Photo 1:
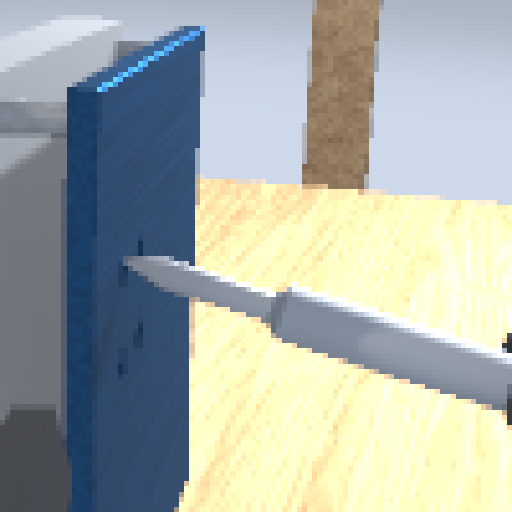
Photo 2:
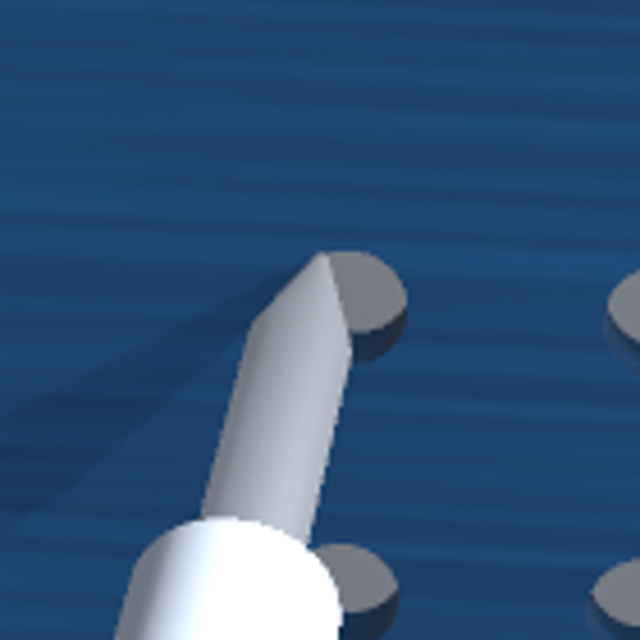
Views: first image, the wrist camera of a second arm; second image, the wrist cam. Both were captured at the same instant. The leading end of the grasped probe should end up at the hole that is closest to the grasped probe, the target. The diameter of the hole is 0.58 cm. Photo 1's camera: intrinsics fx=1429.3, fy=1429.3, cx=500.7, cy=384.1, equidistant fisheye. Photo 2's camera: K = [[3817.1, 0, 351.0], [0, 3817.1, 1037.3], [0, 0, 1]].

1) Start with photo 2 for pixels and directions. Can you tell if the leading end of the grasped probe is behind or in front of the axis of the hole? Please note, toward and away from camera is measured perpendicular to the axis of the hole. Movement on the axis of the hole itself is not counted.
in front

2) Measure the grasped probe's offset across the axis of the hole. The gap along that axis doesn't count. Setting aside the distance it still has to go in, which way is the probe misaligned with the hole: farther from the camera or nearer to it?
Nearer

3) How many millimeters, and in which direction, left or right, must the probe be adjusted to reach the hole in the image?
1.8 mm, right

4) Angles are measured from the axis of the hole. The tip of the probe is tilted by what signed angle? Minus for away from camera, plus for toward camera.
+14°

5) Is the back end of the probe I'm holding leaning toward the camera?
No.
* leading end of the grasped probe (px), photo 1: (123, 260)
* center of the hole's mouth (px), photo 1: (123, 273)
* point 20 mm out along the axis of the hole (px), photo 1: (247, 281)
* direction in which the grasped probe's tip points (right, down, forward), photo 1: [-0.95, -0.30, -0.11]
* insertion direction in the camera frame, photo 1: [-0.99, -0.07, -0.08]
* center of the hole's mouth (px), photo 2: (347, 308)
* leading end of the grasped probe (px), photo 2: (321, 260)
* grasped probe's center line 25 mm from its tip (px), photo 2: (241, 578)
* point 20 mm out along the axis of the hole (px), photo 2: (312, 468)
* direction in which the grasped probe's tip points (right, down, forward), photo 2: [0.13, -0.70, 0.71]
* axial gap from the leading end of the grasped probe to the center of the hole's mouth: 0.2 mm
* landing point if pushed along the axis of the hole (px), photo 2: (321, 258)
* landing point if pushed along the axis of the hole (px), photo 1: (122, 260)

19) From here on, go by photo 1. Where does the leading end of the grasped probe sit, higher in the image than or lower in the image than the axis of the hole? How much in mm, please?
higher, 2.0 mm

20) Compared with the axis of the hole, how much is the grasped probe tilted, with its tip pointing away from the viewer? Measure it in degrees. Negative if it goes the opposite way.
-1
